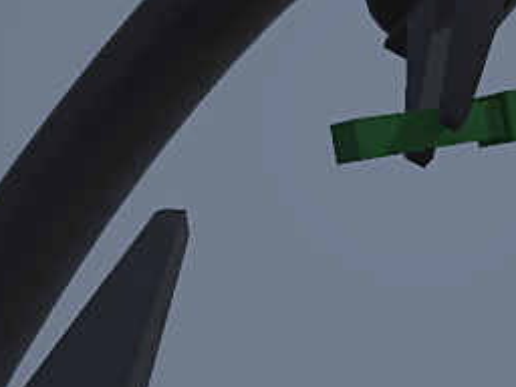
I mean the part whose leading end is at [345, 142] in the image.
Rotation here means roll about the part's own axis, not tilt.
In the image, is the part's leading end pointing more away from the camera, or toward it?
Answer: toward
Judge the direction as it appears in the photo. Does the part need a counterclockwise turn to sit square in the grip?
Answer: yes
